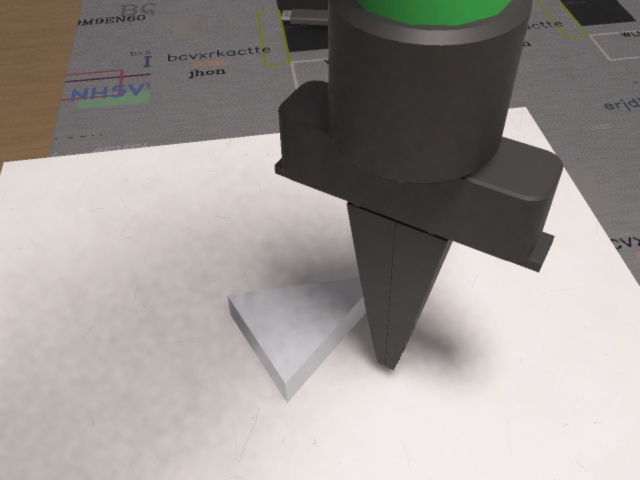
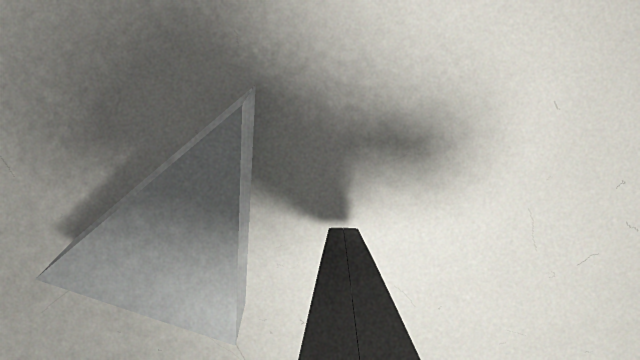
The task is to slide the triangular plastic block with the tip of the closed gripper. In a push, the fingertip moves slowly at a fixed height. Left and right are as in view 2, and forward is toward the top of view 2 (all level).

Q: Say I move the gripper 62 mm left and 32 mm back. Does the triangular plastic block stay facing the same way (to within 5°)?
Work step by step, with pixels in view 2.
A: The push goes from (342, 234) to (184, 297).
In view 2, it goes mostly left.
The center of mass is at (179, 240).
The push's line passes below the center of mass.
Pushing left, below the center of mass, turns it clockwise.
Answer: No.
